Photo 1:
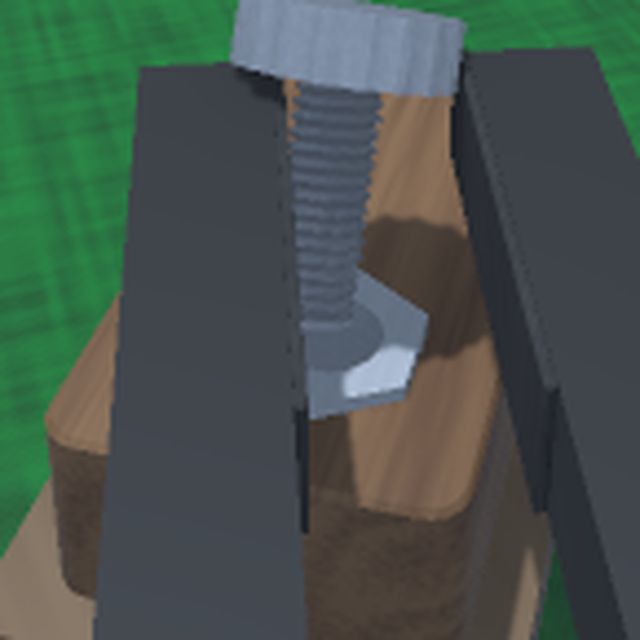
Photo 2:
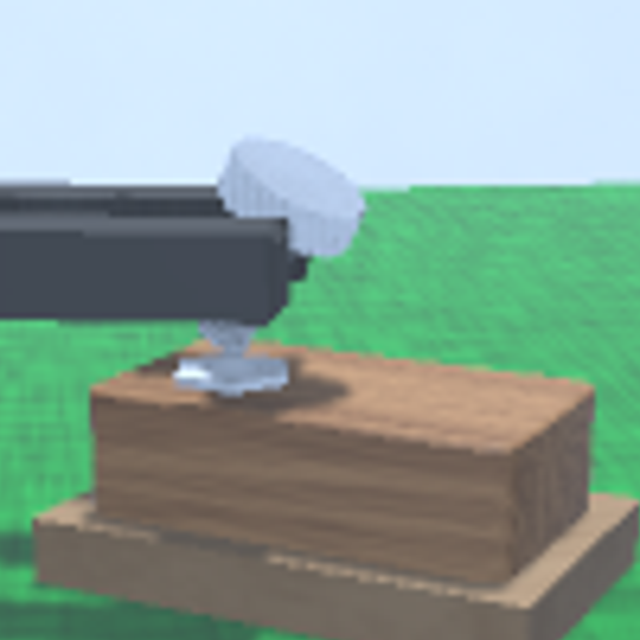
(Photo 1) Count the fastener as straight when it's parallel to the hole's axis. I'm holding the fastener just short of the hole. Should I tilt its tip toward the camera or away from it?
Away from the camera.
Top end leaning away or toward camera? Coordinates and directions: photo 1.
away
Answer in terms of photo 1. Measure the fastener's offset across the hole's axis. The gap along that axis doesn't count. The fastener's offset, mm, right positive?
-2.2 mm
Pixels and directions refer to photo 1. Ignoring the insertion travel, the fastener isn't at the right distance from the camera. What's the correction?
Move it farther from the camera.
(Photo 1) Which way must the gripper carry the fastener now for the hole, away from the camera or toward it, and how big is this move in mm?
Away from the camera, 1.9 mm.
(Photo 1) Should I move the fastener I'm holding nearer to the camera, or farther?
I should move it farther.
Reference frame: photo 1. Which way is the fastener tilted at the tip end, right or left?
Left
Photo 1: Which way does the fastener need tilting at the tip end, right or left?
Right
